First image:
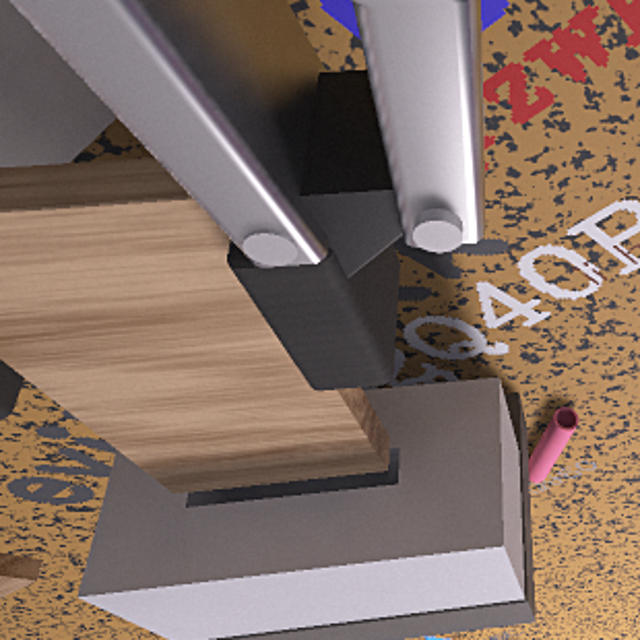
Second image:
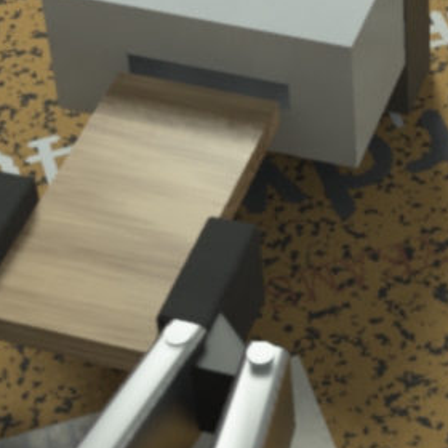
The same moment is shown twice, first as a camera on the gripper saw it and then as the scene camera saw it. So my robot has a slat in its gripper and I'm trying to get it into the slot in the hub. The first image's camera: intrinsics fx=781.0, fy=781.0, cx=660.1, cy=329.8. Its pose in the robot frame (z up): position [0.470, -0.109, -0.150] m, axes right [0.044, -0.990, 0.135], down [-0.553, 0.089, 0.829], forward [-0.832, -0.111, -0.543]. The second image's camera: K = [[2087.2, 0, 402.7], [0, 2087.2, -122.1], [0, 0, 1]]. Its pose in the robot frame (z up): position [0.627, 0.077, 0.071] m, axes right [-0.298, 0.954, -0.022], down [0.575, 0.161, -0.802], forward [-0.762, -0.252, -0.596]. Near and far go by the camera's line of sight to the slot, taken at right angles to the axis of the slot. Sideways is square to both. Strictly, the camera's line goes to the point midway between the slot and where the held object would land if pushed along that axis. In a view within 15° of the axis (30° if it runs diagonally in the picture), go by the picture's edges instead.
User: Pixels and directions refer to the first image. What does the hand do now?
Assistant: It's lined up and straight, so slide it straight in.
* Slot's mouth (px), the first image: (295, 476)
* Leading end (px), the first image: (285, 465)
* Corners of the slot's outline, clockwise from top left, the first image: (193, 469), (400, 447), (398, 484), (185, 507)
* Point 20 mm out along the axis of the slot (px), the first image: (249, 424)
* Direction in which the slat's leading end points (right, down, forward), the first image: [-0.04, 0.55, 0.83]
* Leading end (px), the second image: (199, 97)
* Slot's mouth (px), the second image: (208, 81)
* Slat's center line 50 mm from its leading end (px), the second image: (98, 277)
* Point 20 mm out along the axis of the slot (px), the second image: (170, 148)
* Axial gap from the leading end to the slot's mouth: 5 mm
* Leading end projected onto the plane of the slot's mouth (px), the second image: (208, 81)
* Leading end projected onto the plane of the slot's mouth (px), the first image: (295, 477)
